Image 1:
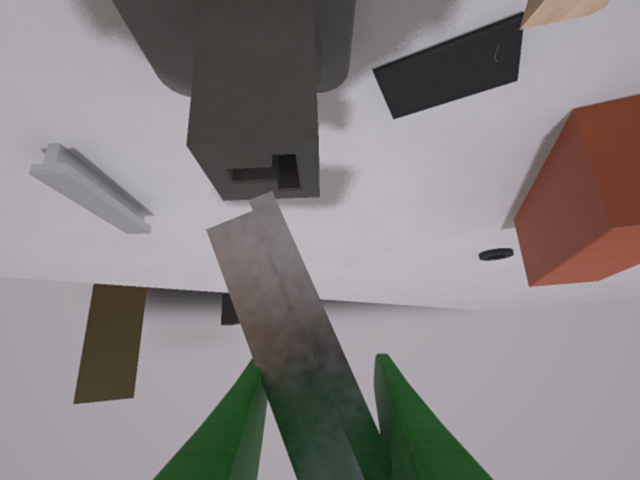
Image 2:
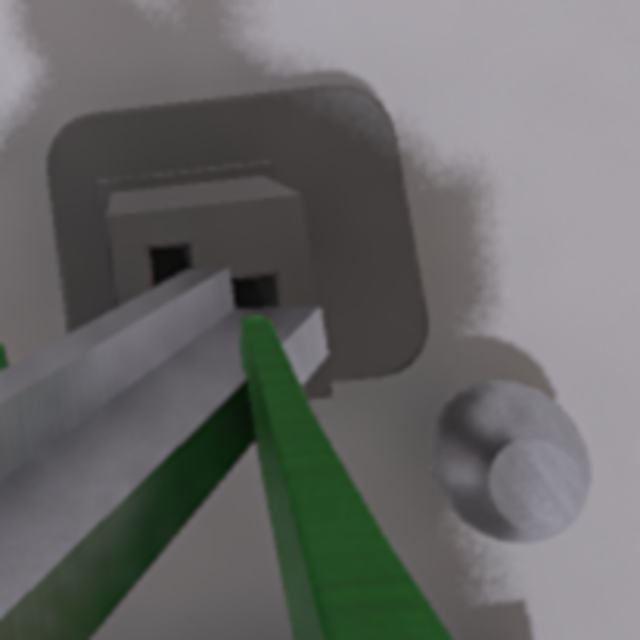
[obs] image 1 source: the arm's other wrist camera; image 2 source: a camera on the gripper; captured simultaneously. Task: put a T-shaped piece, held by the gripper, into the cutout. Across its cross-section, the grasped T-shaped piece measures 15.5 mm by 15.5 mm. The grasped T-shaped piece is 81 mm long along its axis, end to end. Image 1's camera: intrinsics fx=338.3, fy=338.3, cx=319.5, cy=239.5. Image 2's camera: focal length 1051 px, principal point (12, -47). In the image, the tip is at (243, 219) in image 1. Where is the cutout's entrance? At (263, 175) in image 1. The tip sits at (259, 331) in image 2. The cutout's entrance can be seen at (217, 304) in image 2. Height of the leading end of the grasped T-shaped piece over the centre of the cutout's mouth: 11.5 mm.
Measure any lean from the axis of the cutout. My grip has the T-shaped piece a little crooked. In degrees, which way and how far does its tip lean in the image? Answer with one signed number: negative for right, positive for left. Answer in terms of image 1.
22°
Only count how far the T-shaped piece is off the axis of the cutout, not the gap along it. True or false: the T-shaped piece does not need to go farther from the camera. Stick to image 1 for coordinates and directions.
False
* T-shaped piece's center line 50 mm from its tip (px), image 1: (341, 462)
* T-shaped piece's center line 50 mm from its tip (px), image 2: (94, 474)
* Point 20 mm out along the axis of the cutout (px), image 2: (232, 336)
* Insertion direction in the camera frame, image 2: [0.11, 0.15, 0.98]
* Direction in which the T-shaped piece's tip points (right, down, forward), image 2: [0.47, 0.09, 0.88]
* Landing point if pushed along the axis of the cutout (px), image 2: (248, 313)
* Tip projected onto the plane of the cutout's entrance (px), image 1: (245, 172)
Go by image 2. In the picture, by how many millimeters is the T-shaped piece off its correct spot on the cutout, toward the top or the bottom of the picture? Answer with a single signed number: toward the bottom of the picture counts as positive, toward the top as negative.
+1.1 mm
